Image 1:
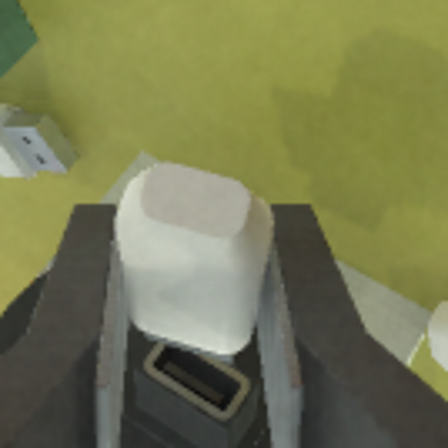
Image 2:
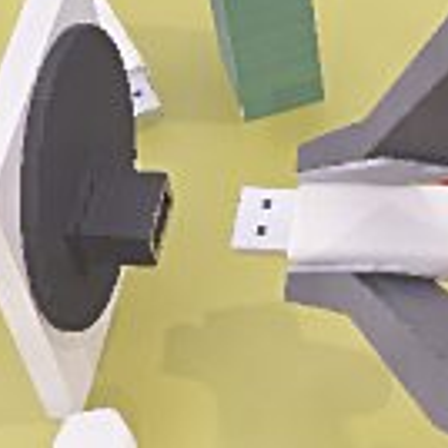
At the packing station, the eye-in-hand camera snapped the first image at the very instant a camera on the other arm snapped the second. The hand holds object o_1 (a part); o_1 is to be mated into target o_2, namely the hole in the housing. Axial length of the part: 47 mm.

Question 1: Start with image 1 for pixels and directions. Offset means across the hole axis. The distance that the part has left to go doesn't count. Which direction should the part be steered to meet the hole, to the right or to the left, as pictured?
It should be steered to the right.

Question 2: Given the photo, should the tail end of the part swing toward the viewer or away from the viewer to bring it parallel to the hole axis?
Away

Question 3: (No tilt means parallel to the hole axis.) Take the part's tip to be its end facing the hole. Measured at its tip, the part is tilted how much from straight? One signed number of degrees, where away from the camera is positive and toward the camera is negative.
+11°

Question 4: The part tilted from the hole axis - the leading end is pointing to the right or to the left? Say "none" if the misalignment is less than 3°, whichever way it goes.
none

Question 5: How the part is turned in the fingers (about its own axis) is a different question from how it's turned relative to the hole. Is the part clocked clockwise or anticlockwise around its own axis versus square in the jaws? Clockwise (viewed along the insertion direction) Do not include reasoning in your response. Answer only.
Clockwise

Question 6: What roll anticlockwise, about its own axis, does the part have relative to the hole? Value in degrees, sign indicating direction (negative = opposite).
17

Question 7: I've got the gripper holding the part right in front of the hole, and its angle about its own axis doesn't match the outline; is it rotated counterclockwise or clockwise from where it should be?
It's rotated 17° counterclockwise from where it should be.

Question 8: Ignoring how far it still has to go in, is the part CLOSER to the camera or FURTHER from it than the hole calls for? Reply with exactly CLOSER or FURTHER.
CLOSER
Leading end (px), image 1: [192, 334]
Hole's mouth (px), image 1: [196, 375]
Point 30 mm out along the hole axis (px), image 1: [199, 271]
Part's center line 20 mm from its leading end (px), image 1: [193, 288]
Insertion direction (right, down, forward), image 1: [-0.01, 0.67, 0.74]
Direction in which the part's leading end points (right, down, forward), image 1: [0.00, 0.52, 0.86]
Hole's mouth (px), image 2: [161, 219]
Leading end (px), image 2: [239, 221]
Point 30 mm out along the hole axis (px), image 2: [318, 231]
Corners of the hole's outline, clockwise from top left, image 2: [166, 185], [170, 202], [156, 254], [151, 237]
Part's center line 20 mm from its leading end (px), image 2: [341, 226]
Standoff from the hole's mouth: 15.4 mm
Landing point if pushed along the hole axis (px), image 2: [159, 215]
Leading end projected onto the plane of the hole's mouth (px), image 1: [191, 383]

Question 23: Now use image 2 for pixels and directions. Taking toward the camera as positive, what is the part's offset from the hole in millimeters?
1.2 mm
